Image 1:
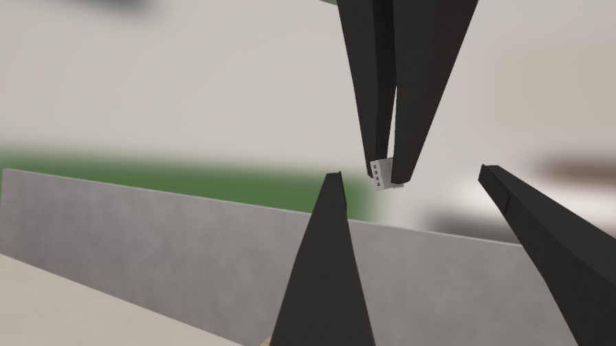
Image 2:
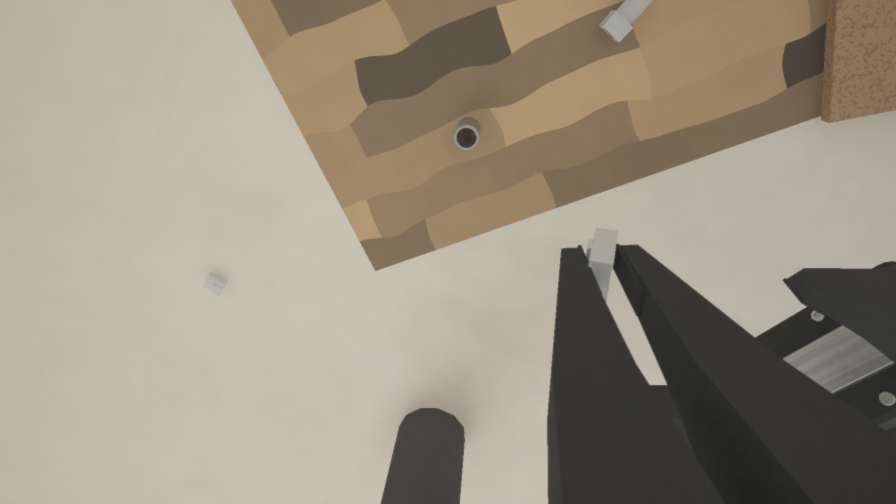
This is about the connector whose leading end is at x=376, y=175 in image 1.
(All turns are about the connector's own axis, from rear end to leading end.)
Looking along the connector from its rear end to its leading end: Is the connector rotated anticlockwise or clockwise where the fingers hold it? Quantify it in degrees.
20° clockwise

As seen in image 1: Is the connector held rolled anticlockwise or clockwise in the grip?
anticlockwise

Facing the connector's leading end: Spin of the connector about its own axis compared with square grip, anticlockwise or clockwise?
anticlockwise

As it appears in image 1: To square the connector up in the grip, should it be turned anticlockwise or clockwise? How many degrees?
20° clockwise
